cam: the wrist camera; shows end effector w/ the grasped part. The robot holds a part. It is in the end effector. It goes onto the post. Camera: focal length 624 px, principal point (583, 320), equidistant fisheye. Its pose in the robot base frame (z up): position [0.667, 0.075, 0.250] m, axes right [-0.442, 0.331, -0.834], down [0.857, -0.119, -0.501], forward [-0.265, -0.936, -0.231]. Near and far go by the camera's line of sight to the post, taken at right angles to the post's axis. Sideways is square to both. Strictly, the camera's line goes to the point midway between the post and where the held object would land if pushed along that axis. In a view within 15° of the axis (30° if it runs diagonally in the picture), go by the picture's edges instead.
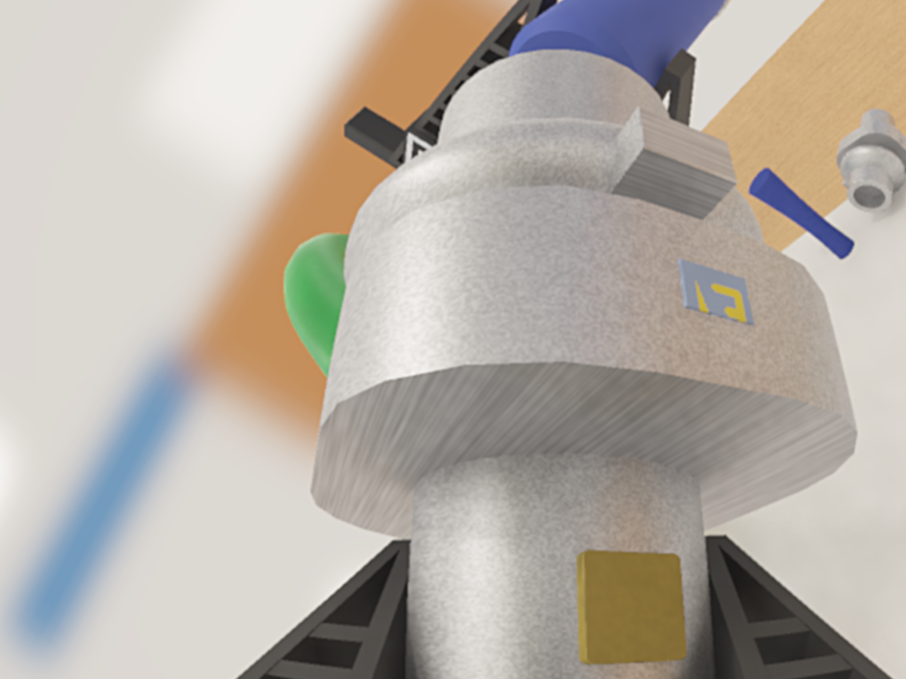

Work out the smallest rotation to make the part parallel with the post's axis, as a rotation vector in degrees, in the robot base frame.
[10, -25, -6]

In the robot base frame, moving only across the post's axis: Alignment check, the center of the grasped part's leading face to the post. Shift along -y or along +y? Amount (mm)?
0.2 mm -y

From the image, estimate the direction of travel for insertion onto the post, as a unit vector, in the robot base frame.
[-0.93, -0.33, -0.13]

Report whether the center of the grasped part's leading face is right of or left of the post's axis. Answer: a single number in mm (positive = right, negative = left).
5.1

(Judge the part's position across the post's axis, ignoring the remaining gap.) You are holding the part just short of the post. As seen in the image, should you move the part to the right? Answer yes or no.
No

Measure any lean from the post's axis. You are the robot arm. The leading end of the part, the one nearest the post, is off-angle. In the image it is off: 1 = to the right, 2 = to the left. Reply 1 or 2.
2

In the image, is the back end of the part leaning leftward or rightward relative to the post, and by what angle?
Rightward, 26°

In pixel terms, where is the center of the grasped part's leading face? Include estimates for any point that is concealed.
(556, 144)

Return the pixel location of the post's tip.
(566, 86)

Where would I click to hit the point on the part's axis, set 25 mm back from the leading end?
(556, 280)

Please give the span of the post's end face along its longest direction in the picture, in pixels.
121

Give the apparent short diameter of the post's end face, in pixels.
96

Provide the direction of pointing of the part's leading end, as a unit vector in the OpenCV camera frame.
[-0.03, -0.85, 0.53]

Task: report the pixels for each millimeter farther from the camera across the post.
4.8

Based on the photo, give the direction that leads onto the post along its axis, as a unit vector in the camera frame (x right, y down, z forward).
[0.41, -0.70, 0.59]

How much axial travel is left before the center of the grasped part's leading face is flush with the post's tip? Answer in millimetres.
12.6 mm

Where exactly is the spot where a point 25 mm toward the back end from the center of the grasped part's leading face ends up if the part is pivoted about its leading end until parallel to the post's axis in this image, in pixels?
(466, 249)
